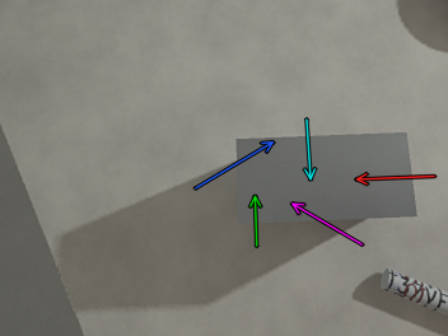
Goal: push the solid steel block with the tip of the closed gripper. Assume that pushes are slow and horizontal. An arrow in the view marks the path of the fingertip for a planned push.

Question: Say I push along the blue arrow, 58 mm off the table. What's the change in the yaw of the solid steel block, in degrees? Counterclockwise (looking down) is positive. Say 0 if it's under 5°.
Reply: -17
